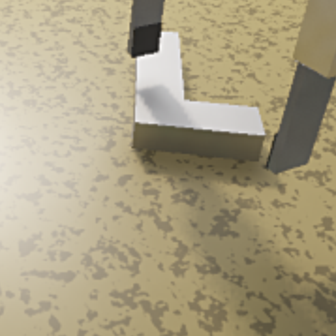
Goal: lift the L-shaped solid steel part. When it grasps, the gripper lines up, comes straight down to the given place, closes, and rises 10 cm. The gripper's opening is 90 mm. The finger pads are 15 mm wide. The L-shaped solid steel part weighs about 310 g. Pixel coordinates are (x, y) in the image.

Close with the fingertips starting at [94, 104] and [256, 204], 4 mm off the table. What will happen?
A finger catches its edge, and pushes it aside.
